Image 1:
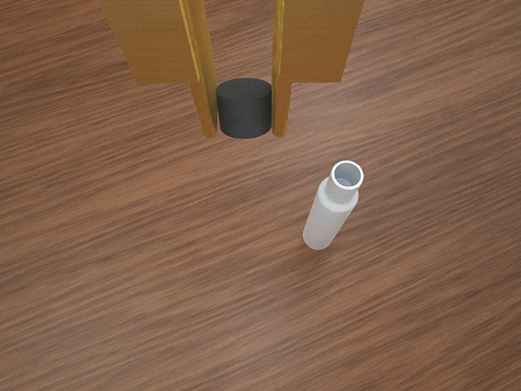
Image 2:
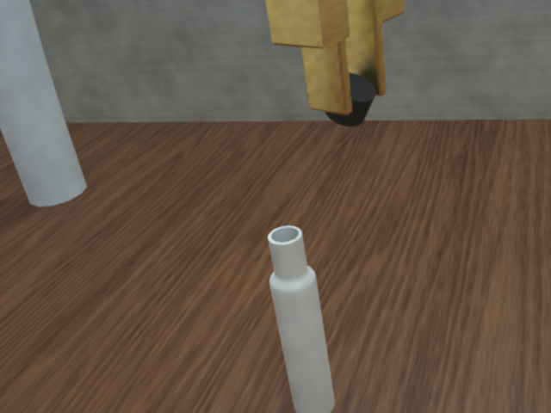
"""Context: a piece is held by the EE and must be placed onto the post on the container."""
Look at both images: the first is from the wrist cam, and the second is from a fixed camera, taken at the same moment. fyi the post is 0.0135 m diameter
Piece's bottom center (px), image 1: [245, 126]
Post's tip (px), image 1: [347, 174]
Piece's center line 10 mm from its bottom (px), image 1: [244, 97]
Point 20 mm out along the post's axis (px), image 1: [358, 151]
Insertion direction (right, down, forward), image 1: [0.01, 0.37, 0.93]
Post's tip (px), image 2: [284, 234]
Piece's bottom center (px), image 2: [343, 112]
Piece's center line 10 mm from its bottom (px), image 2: [352, 92]
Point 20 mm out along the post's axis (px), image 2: [277, 189]
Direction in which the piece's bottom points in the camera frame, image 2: [-0.23, 0.64, 0.73]
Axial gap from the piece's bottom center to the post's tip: 35.8 mm
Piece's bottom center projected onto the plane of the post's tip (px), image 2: [352, 191]
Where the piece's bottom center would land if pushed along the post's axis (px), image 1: [249, 172]
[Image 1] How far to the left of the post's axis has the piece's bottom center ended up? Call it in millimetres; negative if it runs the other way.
40.1
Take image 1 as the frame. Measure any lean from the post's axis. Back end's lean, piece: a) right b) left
b
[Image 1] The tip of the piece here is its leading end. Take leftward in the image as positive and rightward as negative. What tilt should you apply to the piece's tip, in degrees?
7°
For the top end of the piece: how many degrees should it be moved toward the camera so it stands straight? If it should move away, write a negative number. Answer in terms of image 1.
+29°
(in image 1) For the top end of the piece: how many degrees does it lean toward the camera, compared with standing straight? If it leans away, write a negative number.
-29°
